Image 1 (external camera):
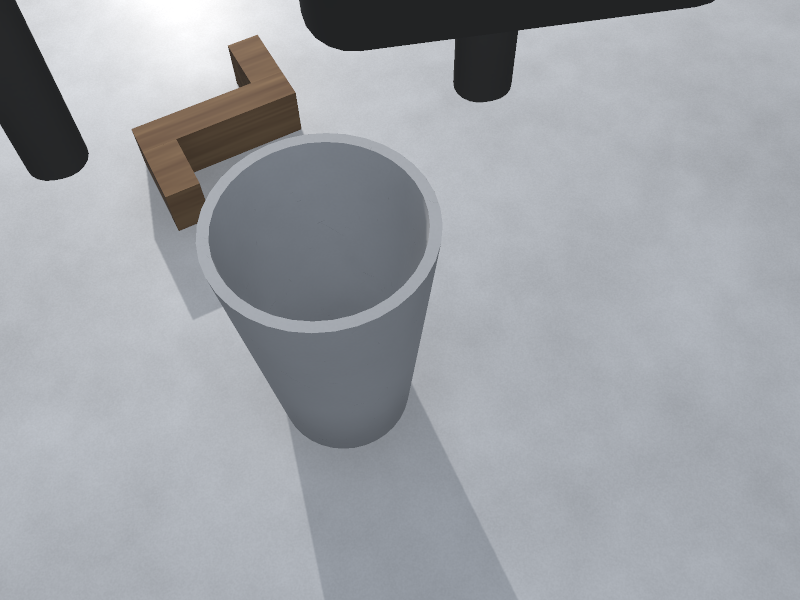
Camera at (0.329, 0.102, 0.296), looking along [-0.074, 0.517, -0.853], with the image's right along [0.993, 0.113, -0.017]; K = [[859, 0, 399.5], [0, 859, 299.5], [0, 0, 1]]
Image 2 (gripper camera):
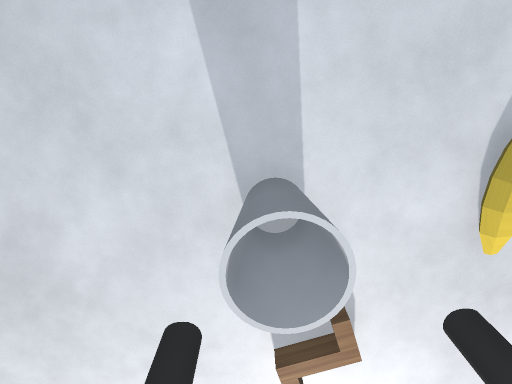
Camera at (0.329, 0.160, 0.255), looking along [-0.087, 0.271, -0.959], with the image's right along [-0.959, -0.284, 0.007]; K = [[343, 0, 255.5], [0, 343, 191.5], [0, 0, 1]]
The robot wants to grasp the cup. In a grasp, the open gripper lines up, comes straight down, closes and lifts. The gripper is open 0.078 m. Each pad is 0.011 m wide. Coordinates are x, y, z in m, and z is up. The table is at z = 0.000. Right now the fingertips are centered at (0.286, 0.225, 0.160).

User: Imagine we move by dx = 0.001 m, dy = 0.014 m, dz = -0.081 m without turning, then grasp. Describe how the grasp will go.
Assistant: It's held firmly, and lifts cleanly.

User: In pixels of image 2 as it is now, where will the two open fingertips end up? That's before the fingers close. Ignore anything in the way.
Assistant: (214, 254) and (352, 247)

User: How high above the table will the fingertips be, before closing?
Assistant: 0.079 m

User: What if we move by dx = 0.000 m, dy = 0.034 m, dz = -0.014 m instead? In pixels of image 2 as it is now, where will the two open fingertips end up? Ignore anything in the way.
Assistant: (187, 377) and (384, 368)

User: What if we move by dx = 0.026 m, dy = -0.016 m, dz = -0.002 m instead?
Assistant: (135, 267) and (381, 255)

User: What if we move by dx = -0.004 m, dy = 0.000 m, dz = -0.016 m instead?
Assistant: (218, 305) and (427, 296)

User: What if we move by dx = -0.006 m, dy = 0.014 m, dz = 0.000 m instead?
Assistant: (208, 369) and (437, 358)

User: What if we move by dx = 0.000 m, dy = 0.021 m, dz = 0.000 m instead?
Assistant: (187, 381) and (413, 371)

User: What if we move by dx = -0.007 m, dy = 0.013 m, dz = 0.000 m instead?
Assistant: (214, 367) and (444, 357)

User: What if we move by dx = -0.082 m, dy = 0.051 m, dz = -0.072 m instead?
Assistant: (333, 352) and (465, 346)
